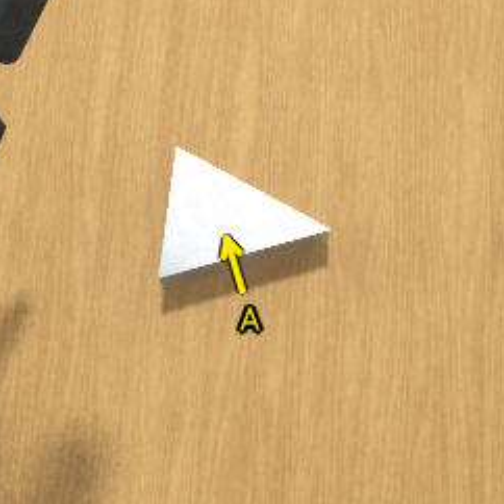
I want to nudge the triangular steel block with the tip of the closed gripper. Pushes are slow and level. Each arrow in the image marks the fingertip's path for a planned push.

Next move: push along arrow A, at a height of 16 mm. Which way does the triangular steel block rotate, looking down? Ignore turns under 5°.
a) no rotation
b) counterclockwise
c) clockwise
a
